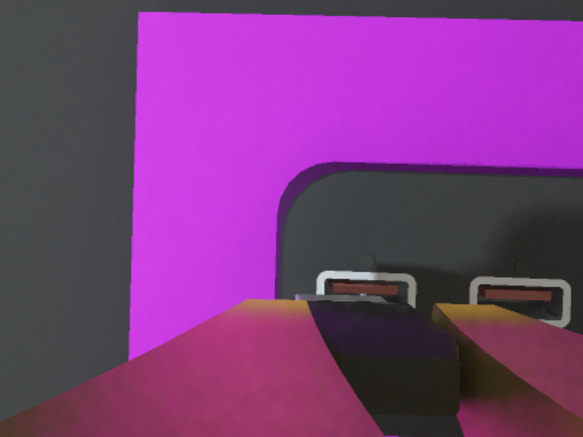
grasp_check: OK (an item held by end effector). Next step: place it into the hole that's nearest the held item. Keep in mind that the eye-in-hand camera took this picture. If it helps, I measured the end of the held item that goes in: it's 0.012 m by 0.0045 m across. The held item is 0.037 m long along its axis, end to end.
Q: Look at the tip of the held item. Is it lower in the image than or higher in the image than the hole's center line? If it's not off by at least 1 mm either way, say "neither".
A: neither
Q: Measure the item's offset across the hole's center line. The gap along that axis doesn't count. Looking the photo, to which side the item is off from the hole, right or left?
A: Left
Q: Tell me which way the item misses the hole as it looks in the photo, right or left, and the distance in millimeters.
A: Left, 5 millimeters
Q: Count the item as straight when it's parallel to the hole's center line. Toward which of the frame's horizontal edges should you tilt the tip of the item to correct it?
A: Toward the top edge
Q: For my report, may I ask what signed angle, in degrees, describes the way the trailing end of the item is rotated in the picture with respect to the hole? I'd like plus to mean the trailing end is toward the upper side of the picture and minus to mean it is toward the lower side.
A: +2°
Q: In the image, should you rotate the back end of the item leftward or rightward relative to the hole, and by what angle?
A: Leftward, 3°
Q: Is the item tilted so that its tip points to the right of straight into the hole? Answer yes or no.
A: no
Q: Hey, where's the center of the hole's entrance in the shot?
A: (365, 296)
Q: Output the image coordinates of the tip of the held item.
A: (338, 310)
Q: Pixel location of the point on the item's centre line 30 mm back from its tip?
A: (384, 366)
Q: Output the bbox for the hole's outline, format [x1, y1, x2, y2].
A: [323, 278, 408, 314]
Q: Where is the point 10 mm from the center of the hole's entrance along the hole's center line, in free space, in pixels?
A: (376, 311)
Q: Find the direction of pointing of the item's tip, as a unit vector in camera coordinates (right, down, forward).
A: [0.00, 0.03, 1.00]
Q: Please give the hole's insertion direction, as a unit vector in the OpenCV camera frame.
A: [0.05, -0.01, 1.00]
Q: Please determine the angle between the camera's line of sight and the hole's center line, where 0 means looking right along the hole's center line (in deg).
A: 14°
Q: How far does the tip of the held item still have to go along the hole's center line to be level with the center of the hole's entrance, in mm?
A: Hard to tell from nearly end-on: roughly 0 to 11 mm. A look from the side would help.
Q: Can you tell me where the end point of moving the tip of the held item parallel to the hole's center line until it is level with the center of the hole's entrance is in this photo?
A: (332, 298)
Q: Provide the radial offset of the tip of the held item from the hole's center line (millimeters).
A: 5 mm
